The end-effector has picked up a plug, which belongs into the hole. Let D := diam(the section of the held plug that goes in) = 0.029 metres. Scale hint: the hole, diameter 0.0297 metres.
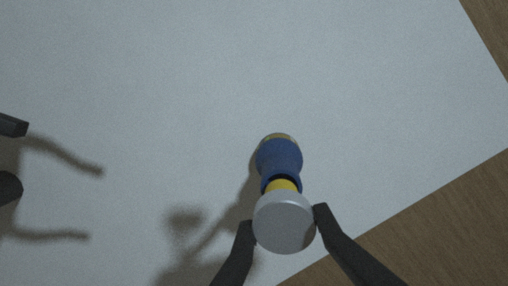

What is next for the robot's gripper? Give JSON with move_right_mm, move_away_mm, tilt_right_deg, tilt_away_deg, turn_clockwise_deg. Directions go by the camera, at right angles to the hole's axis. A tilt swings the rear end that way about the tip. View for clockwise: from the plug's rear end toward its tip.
{"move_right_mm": 0.4, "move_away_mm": 1.0, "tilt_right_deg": 0, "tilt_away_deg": 0, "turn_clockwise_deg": 0}
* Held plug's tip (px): (281, 193)
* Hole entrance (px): (281, 189)
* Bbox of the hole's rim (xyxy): [264, 173, 298, 204]
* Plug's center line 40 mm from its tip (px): (283, 225)
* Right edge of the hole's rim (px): (298, 187)
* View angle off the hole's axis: 28.1°
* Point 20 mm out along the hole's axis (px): (282, 201)
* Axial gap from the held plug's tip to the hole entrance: 10.1 mm
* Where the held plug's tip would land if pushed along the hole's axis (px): (280, 187)
